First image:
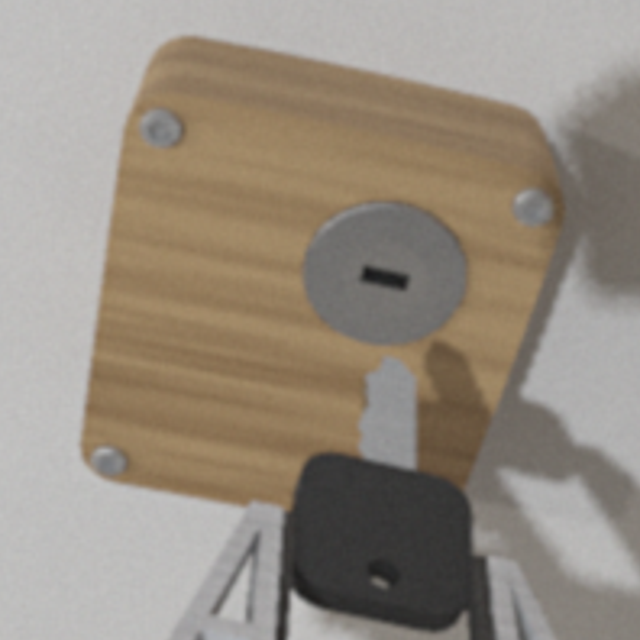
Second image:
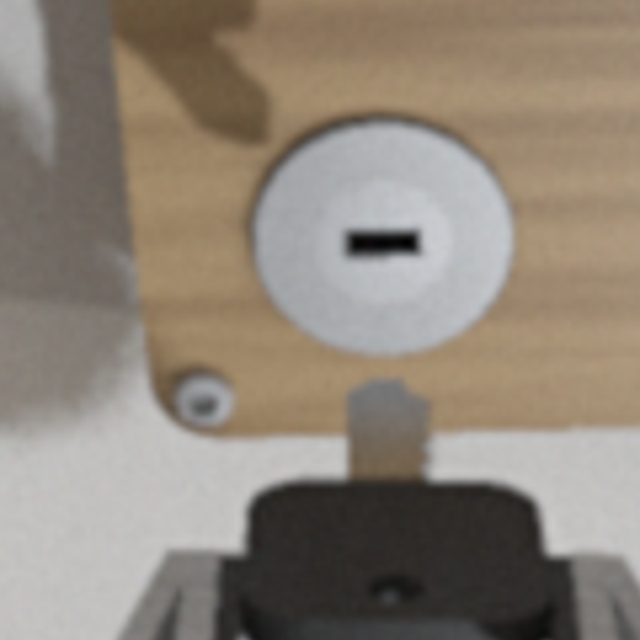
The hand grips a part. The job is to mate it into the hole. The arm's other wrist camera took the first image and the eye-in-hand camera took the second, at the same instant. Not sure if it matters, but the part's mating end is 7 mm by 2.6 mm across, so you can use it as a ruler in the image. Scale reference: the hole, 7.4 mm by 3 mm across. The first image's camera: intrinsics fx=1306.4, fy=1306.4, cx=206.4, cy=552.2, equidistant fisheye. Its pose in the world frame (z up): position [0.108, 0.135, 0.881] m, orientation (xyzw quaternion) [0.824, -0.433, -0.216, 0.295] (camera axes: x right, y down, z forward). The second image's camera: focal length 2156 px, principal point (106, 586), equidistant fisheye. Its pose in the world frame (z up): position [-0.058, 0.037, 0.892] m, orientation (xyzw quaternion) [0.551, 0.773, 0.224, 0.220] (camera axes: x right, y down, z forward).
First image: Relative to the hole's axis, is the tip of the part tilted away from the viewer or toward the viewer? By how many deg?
toward, 7°
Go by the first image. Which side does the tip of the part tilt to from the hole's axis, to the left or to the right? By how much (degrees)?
right, 2°
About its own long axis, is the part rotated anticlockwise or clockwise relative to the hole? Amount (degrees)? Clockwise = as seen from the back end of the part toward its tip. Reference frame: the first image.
clockwise, 2°
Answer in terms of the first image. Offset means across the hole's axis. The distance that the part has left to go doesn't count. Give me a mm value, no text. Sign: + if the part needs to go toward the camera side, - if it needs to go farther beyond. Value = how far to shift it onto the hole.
-1.2
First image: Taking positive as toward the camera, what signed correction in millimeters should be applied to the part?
-1.2 mm
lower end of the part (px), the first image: (388, 364)
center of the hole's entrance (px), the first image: (385, 278)
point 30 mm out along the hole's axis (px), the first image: (387, 391)
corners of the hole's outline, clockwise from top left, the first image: (363, 264), (411, 275), (406, 291), (359, 281)
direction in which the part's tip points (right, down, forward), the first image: [0.12, -0.76, 0.64]
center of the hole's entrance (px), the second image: (383, 243)
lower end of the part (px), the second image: (389, 391)
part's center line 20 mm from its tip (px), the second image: (392, 496)
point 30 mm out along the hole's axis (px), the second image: (388, 406)
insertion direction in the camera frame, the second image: [0.09, -0.59, 0.80]
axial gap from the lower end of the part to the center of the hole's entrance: 25.4 mm
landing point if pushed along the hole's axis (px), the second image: (384, 254)
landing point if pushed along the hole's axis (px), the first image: (386, 271)
